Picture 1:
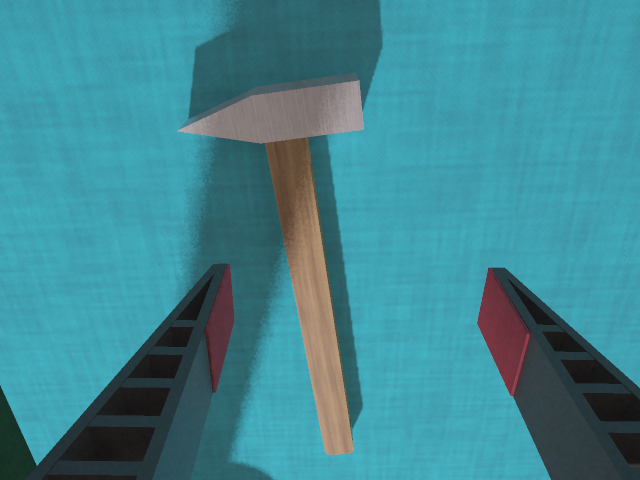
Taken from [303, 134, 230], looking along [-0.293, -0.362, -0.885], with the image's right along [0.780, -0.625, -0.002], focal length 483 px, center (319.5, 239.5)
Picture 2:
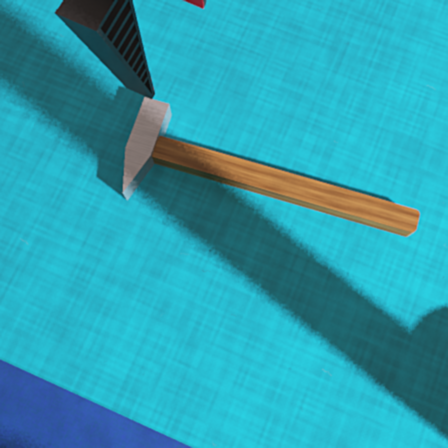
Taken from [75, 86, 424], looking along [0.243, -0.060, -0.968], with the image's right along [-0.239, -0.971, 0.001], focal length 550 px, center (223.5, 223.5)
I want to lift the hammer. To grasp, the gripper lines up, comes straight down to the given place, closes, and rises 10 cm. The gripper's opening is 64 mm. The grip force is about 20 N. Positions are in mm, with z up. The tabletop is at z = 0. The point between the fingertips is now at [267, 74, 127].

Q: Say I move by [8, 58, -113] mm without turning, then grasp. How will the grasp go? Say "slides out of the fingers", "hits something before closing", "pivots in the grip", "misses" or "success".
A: misses

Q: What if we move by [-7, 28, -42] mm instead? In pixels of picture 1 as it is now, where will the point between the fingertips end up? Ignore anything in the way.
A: [278, 174]

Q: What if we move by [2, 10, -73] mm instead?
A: [333, 166]

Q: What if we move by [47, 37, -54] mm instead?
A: [400, 30]

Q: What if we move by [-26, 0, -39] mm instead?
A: [289, 269]
